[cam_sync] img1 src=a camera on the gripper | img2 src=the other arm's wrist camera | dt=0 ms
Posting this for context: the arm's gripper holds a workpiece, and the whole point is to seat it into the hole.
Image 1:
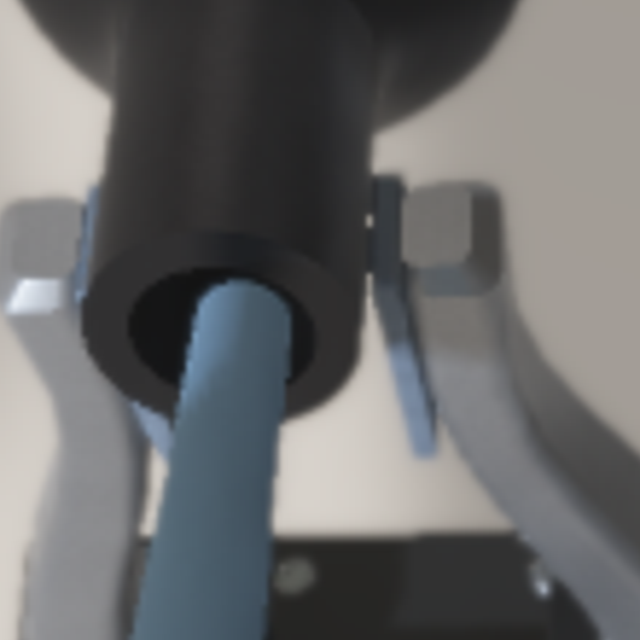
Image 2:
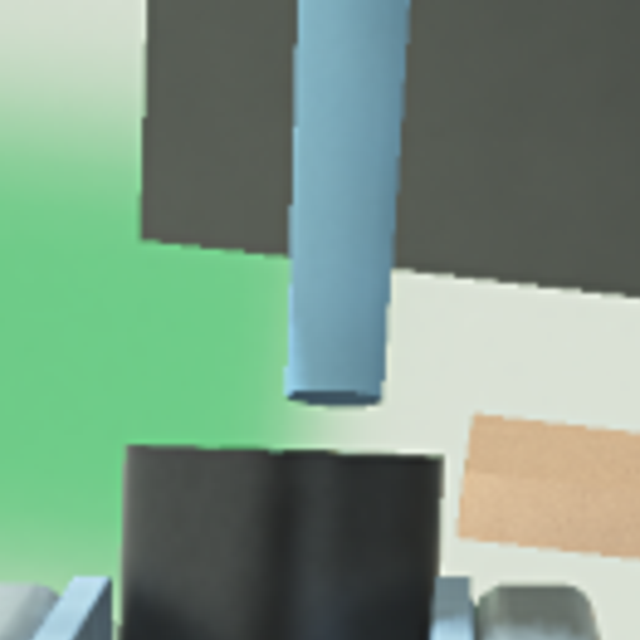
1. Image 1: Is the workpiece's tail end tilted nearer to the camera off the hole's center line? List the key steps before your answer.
Leading end at [244, 320]
20 mm back along its center line: [215, 517]
If it were straight, that would be at [223, 550]
The difference has a component of 29.1 px nearer to the camera
At about 9.64 px/mm, that's 29.1 / 9.64 = 3.0 mm
Its tail end leans asin(3.0 / 20) = 9° that way, so its leading end points further from the camera
So: Yes

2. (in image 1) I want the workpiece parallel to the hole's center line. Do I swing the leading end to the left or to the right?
Left

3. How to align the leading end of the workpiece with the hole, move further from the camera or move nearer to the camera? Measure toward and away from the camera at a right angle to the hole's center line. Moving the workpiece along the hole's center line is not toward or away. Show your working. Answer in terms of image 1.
Image 1: leading end at [244, 320], hole at [222, 336]
Image 2: leading end at [334, 398], hole at [285, 449]
Let g be the gap along the axis, d the offset away from image 1's camera, and s the offset to the right in image 1
s ≈ 1.4 mm
In image 1 it looks -1.2 mm out along the axis: 0.73 g + 0.68 d = -1.2
In image 2 it looks 3.5 mm out along the axis: 1.0 g - 0.01 d = 3.5
Solving: g = 3.4 mm, d = -5.5 mm
So: Further

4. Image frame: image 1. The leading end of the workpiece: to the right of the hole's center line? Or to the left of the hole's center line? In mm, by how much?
1.4 mm right
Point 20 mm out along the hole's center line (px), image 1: [201, 556]
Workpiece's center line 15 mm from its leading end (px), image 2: [345, 183]
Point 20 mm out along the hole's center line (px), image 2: [296, 138]
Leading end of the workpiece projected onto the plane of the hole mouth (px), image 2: [333, 451]
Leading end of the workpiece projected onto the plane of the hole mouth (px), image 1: [247, 283]

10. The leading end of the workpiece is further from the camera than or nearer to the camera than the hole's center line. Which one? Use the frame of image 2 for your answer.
Further

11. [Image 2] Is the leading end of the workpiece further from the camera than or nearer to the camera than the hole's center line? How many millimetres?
4.8 mm further
